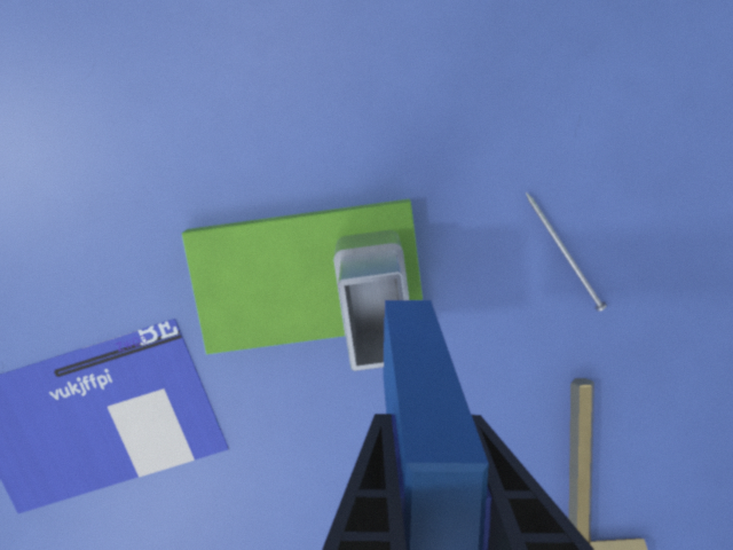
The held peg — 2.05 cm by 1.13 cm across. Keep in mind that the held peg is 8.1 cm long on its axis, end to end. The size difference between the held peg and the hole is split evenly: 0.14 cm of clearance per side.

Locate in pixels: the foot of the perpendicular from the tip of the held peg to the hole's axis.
(377, 343)
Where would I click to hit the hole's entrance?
(376, 323)
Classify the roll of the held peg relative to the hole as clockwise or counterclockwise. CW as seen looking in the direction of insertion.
clockwise
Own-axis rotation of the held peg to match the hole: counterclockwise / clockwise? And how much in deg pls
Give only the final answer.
8.6 degrees counterclockwise
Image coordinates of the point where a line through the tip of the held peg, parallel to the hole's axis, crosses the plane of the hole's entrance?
(402, 318)
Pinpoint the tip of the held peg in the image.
(406, 338)
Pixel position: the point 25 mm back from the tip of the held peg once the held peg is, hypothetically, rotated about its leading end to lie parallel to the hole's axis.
(414, 377)
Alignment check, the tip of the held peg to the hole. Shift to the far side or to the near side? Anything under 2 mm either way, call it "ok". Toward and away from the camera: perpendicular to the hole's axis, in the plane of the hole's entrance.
ok
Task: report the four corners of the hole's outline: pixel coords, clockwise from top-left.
(344, 285), (396, 278), (407, 359), (356, 366)
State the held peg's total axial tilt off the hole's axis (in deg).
0.0
